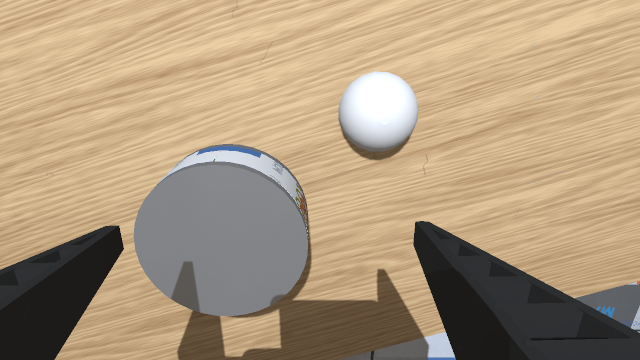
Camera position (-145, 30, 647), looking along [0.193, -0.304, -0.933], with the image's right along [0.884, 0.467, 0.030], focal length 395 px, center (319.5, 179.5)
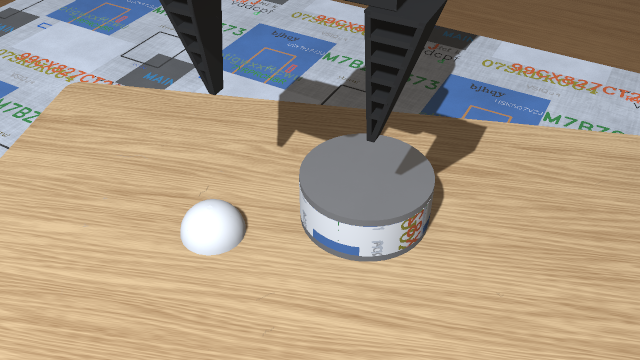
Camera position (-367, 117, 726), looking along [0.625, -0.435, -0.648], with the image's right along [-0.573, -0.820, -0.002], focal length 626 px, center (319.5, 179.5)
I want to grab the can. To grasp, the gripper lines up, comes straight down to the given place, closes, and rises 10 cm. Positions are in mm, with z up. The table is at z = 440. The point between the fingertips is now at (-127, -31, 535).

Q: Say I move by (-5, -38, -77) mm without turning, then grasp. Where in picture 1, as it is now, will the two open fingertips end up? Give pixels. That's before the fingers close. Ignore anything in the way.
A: (154, 217) and (331, 215)

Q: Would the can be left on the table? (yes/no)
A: yes

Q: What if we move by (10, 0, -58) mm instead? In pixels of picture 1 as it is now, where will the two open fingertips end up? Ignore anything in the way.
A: (198, 183) and (400, 181)

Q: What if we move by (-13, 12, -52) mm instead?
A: (154, 142) and (373, 140)

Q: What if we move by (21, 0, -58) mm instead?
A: (221, 193) and (420, 191)

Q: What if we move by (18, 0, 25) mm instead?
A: (145, 310) and (492, 303)

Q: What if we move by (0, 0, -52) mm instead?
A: (173, 178) and (384, 176)

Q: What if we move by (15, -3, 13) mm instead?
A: (149, 287) and (463, 281)

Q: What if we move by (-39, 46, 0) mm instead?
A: (31, 38) and (387, 38)
